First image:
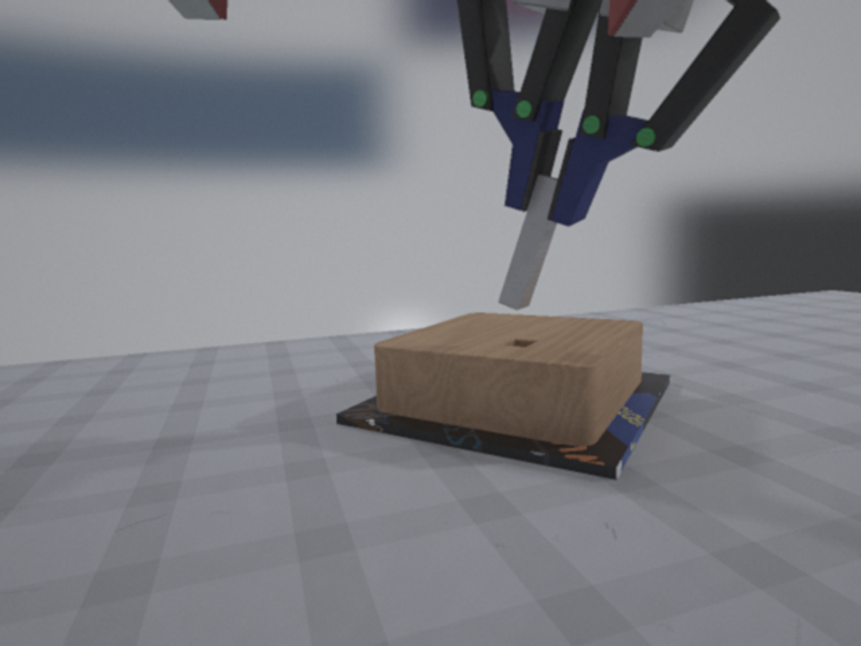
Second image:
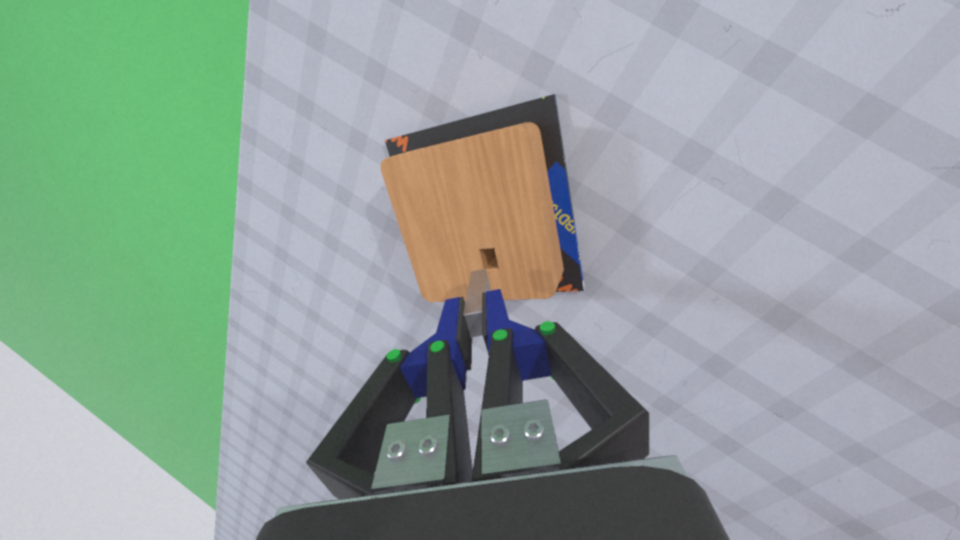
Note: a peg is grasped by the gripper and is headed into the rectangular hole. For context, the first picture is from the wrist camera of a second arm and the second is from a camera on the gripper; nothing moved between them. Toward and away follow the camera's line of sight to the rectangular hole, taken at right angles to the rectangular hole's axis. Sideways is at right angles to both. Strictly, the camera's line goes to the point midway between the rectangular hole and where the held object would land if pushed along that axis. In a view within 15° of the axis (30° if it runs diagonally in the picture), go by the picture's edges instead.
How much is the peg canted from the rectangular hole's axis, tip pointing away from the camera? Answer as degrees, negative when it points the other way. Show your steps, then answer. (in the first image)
If it were straight, the peg would be seen about 82° from end-on
It's seen about 76° from end-on
Its back end leans 82 - 76 = 6° closer to the camera, so its tip points farther from the camera
Answer: 6
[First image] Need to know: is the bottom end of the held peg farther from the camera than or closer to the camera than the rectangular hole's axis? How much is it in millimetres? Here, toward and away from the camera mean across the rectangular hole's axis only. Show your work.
The first image: tip at x=513, y=305, rectangular hole at x=519, y=342
The second image: tip at x=480, y=279, rectangular hole at x=488, y=259
Let g be the gap along the axis, d the offset away from the first image's camera, and s the offset to the right in the first image
s ≈ -2.1 mm
In the first image it looks 12.9 mm out along the axis: 0.98 g + 0.21 d = 12.9
In the second image it looks 3.3 mm across the axis (right is positive): -0.95 d + 0.32 s = 3.3
Solving: g = 14.1 mm, d = -4.2 mm
Answer: closer, 4.2 mm
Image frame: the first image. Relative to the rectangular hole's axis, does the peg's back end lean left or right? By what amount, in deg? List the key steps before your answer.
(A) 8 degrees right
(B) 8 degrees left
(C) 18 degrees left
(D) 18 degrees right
Tip at x=513, y=305
30 mm back along its center line: x=541, y=219
If it were straight, that would be at x=512, y=215
The difference has a component of 28.6 px right
At about 3.09 px/mm, that's 28.6 / 3.09 = 9.3 mm
Its back end leans asin(9.3 / 30) = 18° that way, so its tip points left
Answer: D
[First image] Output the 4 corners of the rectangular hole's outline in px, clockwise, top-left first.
x=502, y=344, x=514, y=338, x=536, y=340, x=525, y=346
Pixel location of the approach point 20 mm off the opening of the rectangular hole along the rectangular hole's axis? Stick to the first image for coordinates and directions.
x=519, y=286
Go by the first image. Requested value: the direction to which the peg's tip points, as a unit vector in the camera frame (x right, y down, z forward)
[-0.26, 0.91, 0.31]
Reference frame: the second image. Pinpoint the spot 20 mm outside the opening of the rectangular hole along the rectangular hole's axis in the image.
x=474, y=276
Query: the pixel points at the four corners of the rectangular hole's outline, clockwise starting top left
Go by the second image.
x=479, y=249, x=493, y=248, x=498, y=268, x=484, y=269
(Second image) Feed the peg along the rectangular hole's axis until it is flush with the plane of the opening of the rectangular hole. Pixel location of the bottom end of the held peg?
x=490, y=267
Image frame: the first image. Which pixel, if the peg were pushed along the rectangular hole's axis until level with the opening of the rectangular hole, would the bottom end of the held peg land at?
x=513, y=345
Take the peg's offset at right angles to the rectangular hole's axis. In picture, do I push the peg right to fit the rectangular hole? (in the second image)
No
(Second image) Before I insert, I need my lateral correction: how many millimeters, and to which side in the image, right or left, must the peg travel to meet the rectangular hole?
3.3 mm, left
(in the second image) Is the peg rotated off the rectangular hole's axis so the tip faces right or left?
left
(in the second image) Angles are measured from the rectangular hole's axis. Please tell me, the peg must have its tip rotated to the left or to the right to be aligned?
To the right.
